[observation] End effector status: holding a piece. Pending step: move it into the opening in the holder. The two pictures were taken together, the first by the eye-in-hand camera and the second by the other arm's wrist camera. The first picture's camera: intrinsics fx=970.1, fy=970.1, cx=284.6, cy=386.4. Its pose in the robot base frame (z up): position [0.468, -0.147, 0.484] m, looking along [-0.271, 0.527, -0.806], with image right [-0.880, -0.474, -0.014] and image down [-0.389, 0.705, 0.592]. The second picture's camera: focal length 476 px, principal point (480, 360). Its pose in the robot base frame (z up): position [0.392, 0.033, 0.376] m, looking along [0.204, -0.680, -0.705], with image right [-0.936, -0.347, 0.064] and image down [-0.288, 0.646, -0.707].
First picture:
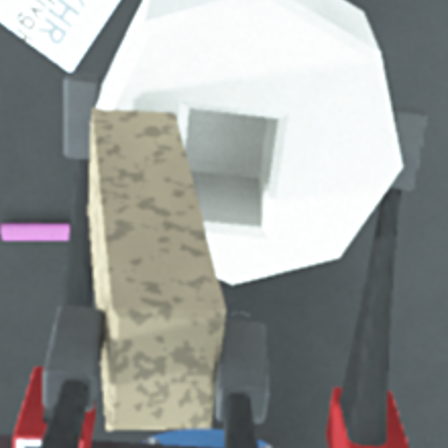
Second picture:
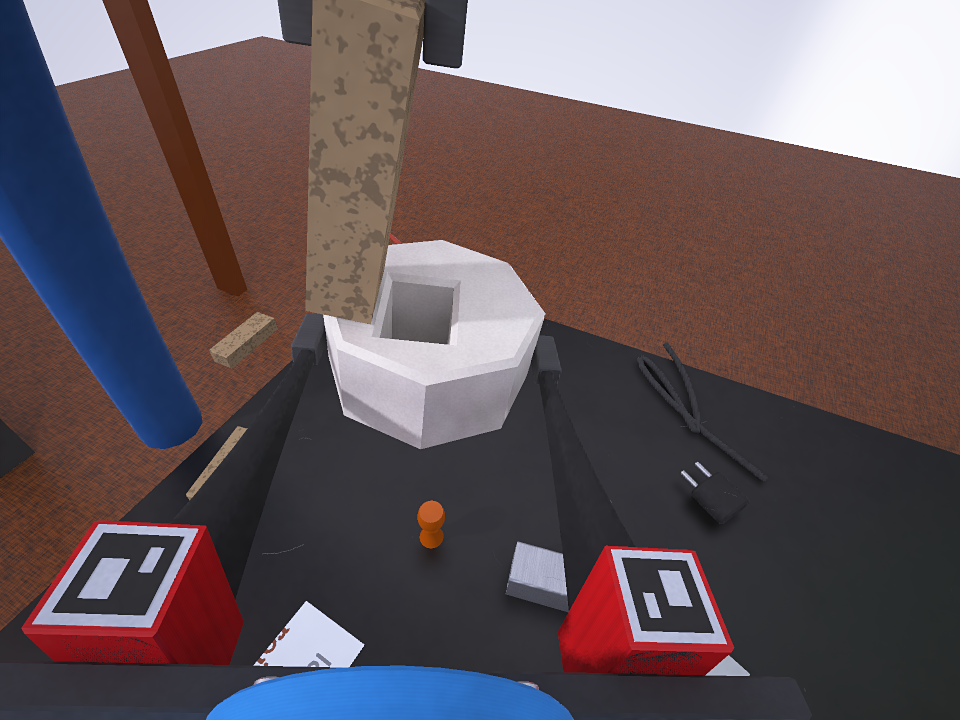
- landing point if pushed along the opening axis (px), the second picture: (347, 296)
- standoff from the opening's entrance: 2 mm
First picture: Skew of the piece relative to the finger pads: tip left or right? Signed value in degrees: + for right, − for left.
-8
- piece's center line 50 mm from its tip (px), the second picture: (366, 109)
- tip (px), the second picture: (347, 291)
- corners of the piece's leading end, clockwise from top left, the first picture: (96, 110), (170, 114), (162, 209), (93, 206)
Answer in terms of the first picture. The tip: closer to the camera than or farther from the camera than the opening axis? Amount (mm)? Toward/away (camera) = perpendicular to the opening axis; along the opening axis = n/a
closer, 1 mm
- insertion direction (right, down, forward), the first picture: [-0.06, -0.60, 0.80]
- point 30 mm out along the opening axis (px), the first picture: (228, 241)
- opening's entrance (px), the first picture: (227, 173)
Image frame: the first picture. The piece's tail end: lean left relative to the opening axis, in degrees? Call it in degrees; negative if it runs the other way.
-8
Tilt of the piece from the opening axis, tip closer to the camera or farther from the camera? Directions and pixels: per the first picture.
closer
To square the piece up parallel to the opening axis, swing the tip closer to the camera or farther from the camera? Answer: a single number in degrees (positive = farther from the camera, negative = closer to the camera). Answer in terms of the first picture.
2
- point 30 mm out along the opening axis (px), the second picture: (425, 209)
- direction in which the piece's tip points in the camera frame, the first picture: [-0.19, -0.63, 0.75]
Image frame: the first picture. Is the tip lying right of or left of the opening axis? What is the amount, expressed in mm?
left, 20 mm
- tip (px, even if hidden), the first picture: (130, 162)
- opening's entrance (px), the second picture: (419, 306)
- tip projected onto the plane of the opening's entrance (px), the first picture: (131, 158)
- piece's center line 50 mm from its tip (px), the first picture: (152, 296)
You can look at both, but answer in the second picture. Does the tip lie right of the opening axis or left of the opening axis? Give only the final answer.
left
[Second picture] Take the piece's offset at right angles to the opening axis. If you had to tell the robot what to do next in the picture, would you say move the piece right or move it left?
I'd say move it right.
